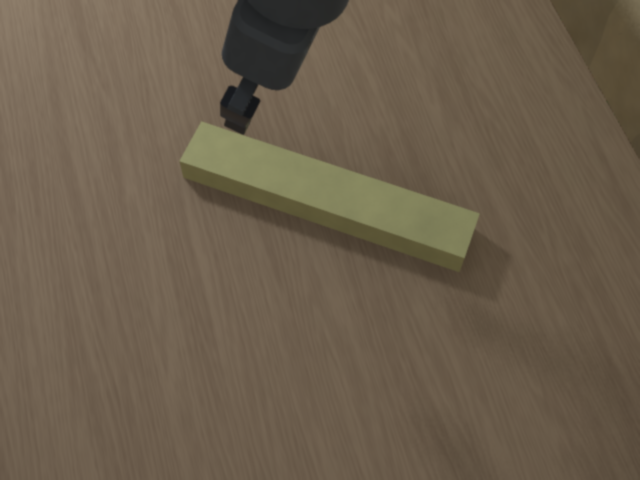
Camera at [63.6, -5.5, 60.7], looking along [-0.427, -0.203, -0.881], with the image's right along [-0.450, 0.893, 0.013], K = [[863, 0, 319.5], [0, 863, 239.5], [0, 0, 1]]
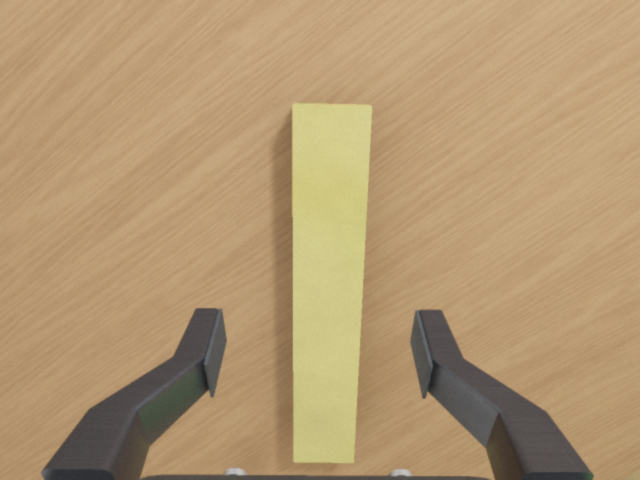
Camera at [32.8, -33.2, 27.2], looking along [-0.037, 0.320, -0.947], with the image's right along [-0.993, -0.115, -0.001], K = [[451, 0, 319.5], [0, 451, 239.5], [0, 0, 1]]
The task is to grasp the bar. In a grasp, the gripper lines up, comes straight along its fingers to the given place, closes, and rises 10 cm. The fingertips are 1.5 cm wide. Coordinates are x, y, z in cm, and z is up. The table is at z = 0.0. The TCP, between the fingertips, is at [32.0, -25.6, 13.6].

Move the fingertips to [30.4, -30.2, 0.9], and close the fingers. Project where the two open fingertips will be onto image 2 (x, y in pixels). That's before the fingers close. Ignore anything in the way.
[300, 146] and [411, 147]

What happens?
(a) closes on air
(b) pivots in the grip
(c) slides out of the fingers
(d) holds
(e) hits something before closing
e
